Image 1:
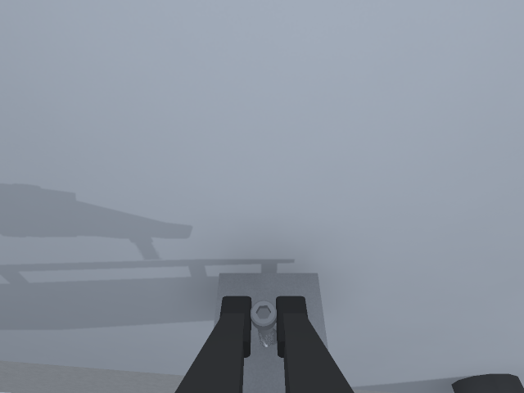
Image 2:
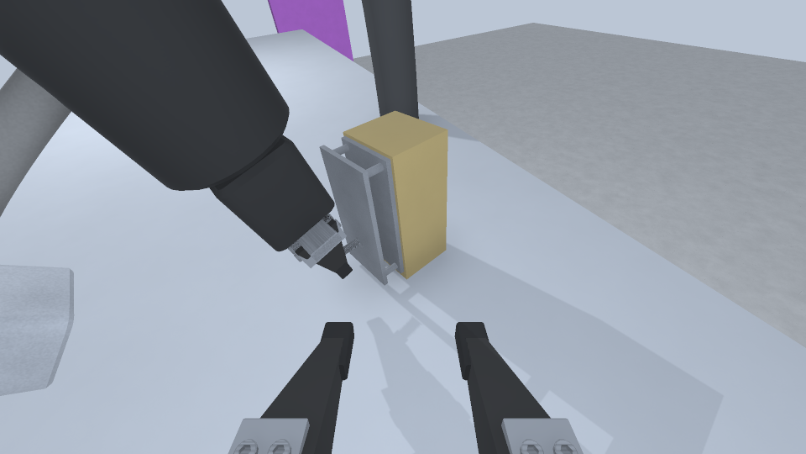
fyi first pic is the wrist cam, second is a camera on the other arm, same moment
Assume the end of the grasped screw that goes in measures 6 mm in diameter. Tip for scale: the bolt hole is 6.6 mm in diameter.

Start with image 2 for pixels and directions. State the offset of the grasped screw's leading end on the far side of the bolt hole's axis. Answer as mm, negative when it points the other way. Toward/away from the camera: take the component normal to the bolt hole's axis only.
-3.3
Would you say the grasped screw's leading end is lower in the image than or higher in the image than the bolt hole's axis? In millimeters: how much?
0.9 mm higher
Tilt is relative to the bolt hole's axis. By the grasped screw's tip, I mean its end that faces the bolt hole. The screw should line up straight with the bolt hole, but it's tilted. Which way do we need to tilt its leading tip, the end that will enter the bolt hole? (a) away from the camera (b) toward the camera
b
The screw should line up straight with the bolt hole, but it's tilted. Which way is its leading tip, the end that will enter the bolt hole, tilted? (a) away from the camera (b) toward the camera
a
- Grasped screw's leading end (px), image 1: (266, 340)
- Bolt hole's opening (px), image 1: (270, 334)
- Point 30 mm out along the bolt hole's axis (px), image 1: (271, 301)
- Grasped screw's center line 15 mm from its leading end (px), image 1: (265, 326)
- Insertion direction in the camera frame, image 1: [0.00, 0.70, 0.72]
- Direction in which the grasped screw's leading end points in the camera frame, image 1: [0.05, 0.68, 0.74]
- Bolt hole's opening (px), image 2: (359, 242)
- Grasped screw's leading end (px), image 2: (358, 241)
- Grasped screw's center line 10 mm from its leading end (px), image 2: (346, 248)
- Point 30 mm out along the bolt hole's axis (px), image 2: (324, 264)
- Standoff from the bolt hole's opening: 1.9 mm
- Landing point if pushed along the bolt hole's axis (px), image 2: (360, 240)
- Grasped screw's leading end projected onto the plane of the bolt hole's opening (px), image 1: (266, 341)
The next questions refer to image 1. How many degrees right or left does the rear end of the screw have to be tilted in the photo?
3° right.
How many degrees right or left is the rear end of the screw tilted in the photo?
3° left.
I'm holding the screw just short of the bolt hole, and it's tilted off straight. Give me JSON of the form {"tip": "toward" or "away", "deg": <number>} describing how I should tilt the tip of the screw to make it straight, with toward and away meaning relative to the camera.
{"tip": "toward", "deg": 2}
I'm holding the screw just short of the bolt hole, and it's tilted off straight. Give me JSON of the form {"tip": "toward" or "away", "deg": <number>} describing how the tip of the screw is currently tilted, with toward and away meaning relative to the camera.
{"tip": "away", "deg": 2}
